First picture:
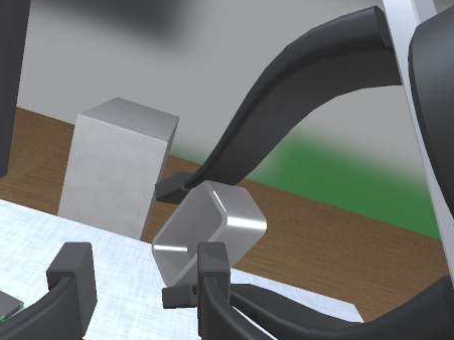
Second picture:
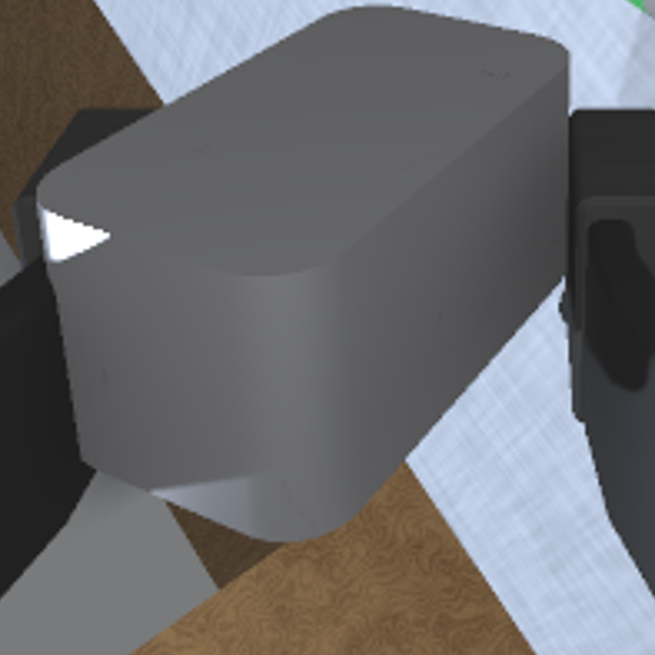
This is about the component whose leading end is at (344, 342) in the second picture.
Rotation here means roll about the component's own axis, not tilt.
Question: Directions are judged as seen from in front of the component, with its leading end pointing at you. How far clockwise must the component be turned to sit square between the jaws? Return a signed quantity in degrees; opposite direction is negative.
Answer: +28

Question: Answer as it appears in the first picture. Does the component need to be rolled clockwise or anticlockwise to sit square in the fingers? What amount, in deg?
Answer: 28 degrees clockwise

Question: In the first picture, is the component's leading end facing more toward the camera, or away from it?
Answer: Toward
